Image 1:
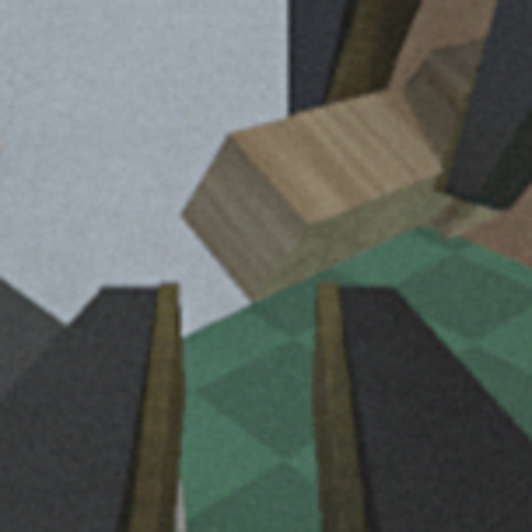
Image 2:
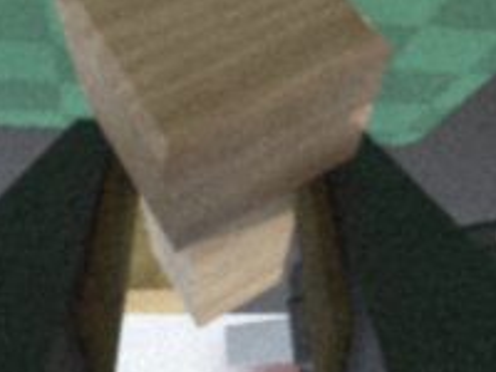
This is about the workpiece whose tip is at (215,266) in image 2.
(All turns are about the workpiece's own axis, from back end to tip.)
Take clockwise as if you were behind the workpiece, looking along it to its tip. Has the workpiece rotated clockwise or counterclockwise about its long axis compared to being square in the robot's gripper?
Counterclockwise
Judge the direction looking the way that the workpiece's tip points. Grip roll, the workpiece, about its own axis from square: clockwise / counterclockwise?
Counterclockwise
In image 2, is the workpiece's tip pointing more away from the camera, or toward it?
Away
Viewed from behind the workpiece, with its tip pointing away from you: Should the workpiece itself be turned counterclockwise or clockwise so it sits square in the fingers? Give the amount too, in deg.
Clockwise, 30°
